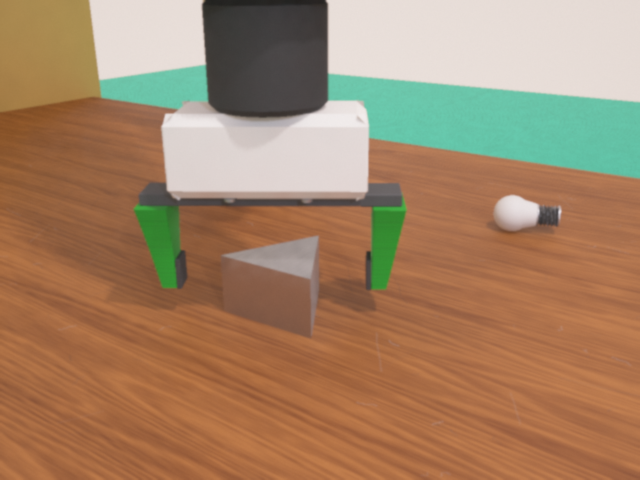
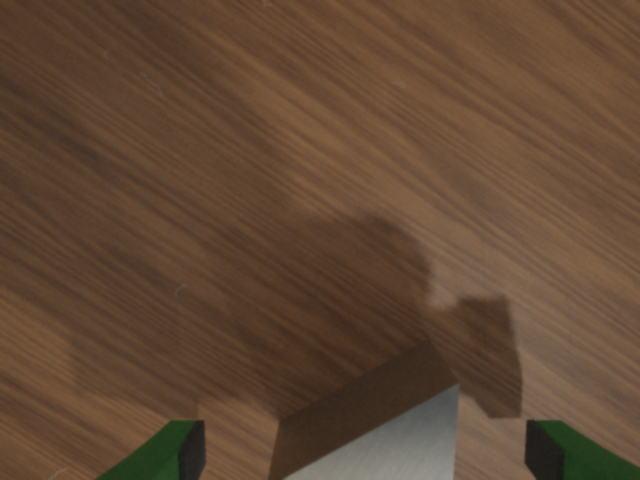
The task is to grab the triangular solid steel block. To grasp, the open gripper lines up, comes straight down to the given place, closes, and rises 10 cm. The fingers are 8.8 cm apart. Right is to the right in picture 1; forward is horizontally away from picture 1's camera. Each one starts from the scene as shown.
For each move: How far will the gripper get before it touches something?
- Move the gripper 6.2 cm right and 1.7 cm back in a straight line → About 1.9 cm
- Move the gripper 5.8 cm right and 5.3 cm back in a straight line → All the way
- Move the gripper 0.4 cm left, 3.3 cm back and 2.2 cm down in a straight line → About 2.5 cm
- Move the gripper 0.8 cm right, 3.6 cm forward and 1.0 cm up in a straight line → All the way
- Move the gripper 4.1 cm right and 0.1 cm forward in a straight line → About 1.9 cm
